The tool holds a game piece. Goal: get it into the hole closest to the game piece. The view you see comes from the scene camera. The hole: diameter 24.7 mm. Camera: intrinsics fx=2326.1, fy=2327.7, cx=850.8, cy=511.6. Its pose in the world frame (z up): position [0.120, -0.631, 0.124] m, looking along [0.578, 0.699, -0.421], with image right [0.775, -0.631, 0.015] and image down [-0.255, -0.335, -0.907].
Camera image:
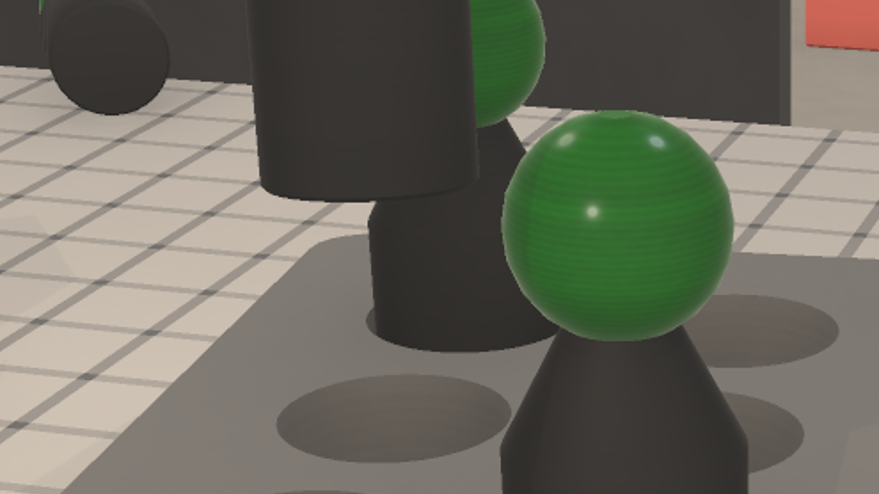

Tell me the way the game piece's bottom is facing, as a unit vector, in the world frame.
[-0.06, -0.11, -0.99]

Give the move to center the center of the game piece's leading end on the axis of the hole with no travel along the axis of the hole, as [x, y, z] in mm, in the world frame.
[-2.3, -5.8, 0.0]

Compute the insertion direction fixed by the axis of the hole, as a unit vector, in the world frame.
[0.00, 0.00, -1.00]

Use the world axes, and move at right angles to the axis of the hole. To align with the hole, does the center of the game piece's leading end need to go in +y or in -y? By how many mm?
-y, 5.8 mm

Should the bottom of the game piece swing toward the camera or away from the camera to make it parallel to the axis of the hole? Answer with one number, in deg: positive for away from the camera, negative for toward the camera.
7.4

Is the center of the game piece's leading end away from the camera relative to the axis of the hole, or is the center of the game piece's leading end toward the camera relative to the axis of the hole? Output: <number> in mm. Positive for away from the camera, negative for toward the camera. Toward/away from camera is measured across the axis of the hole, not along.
6.3

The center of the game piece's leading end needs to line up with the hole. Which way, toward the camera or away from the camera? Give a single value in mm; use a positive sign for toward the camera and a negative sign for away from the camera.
6.3
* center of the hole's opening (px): (394, 416)
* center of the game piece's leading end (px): (371, 184)
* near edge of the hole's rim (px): (398, 462)
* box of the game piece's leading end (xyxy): [266, 167, 474, 202]
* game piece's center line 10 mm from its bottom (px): (364, 88)
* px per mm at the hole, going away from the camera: 3.6
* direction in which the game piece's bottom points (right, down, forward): [0.01, 0.95, 0.30]
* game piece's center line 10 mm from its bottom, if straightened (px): (364, 90)
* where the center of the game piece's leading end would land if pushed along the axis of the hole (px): (387, 395)
